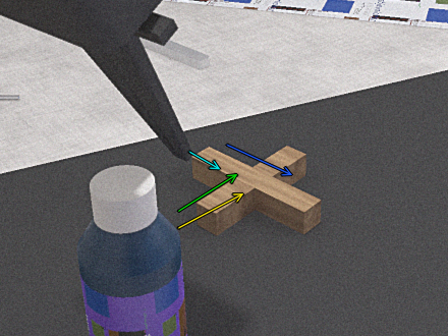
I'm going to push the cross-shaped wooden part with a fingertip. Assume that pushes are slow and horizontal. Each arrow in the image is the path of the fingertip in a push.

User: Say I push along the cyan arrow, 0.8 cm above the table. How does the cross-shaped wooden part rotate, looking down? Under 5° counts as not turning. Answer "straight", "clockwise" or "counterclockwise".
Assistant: straight

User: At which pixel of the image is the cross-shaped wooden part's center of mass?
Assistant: (253, 188)

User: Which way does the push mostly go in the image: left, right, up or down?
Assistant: right
